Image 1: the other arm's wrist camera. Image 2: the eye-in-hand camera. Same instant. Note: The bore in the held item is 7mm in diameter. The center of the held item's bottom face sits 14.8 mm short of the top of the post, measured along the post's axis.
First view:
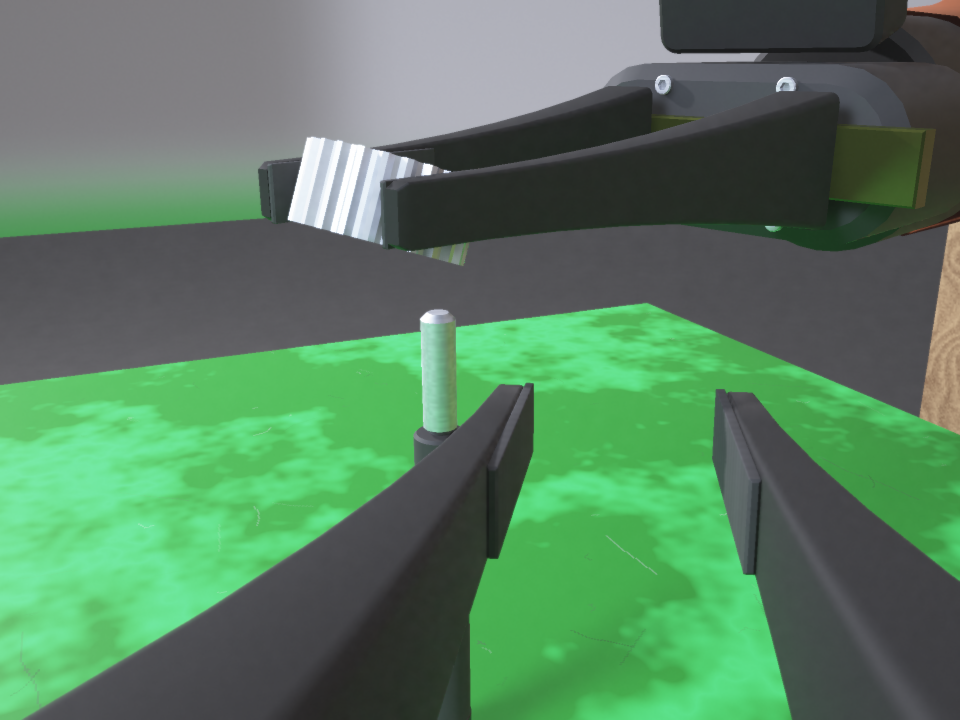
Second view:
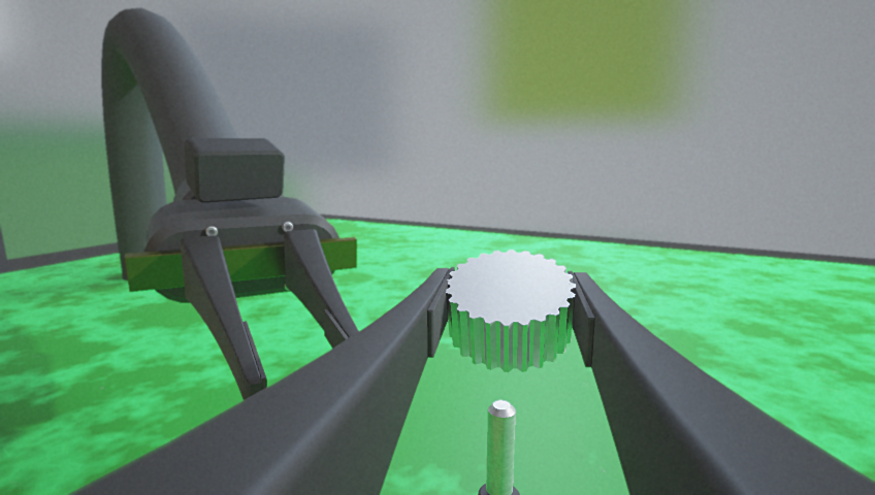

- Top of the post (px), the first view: (437, 312)
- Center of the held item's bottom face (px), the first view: (376, 243)
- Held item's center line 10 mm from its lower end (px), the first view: (390, 187)
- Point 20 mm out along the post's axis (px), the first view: (435, 205)
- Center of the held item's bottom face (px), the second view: (509, 328)
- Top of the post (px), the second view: (501, 405)
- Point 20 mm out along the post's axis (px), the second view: (504, 326)
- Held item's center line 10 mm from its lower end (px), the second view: (509, 297)
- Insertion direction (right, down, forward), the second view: [0.00, 0.98, 0.21]
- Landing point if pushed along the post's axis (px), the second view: (507, 380)
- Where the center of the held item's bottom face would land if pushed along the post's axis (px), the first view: (380, 324)

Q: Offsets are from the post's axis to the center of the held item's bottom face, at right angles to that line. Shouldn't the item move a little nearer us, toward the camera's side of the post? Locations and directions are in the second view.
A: Yes

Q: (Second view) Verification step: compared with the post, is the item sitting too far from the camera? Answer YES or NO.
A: YES

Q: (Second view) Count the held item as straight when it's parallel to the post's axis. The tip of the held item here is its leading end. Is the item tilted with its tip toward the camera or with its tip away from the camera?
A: It's tilted 20° with its tip away from the camera.

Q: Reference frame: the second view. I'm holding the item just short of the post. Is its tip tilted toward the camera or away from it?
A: Away from the camera.

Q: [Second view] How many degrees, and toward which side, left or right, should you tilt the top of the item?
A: 2 degrees, right

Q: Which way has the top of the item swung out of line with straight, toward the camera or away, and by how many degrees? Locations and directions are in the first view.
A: Away from the camera, 12°

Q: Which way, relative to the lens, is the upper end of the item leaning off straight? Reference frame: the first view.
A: Away from the lens
